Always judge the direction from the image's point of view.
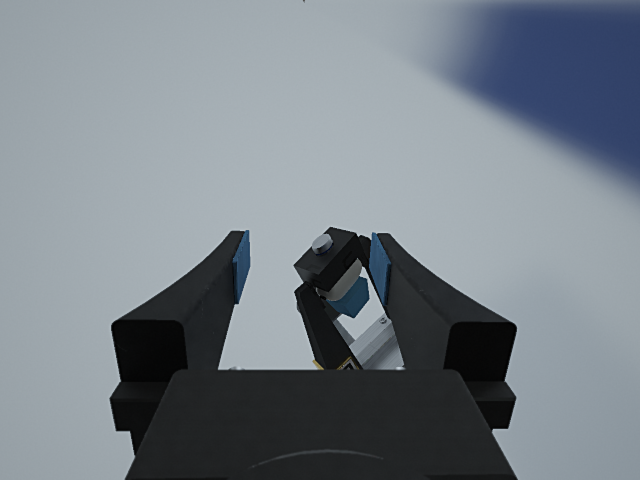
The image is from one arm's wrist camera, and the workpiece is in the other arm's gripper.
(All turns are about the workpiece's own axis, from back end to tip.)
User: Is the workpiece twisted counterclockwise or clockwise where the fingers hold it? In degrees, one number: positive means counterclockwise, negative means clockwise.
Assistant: 11

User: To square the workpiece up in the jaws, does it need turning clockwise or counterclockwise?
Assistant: clockwise
